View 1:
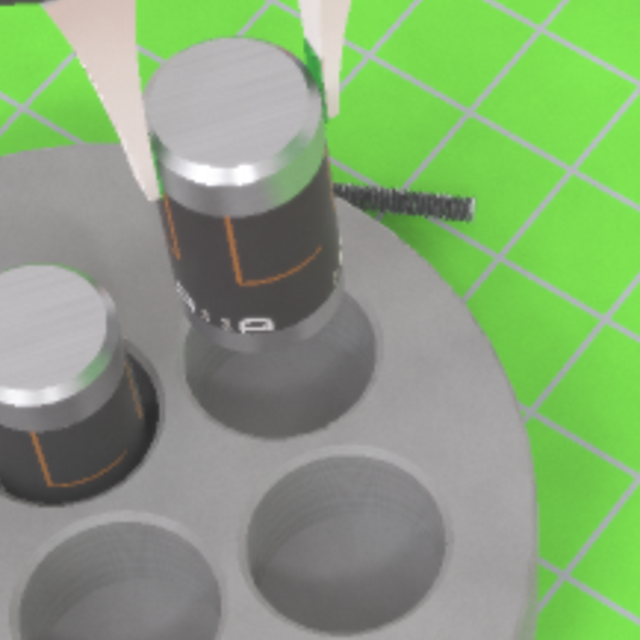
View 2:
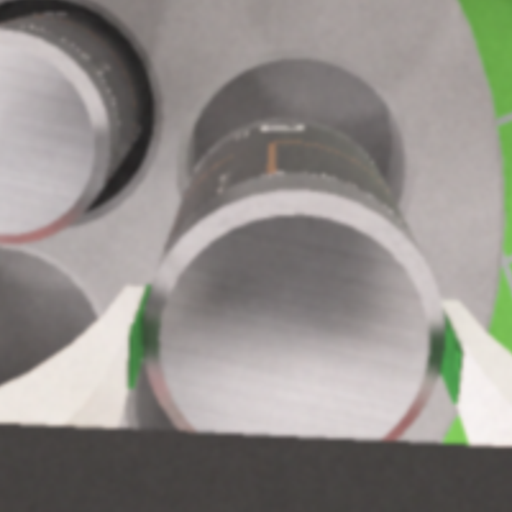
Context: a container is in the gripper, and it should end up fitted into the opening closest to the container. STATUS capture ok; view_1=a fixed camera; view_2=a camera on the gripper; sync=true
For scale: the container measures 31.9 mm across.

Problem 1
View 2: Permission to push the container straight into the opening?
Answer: Yes. It's lined up and straight, so guide it straight in.

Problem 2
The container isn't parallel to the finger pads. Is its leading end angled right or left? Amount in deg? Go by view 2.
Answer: 0°
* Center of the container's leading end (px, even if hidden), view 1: (262, 287)
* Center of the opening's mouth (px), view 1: (279, 349)
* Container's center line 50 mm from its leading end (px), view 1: (234, 132)
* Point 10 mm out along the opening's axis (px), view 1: (274, 323)
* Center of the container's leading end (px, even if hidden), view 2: (285, 220)
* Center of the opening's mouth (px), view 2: (296, 171)
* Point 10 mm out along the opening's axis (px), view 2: (297, 182)
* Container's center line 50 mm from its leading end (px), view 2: (292, 319)
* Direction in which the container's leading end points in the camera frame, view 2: [0.01, -0.27, 0.96]
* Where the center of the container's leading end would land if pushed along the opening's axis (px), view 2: (283, 184)
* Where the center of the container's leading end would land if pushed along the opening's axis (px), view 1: (275, 362)

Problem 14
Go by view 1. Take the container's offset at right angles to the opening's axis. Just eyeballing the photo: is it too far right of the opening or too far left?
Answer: It's too far left.
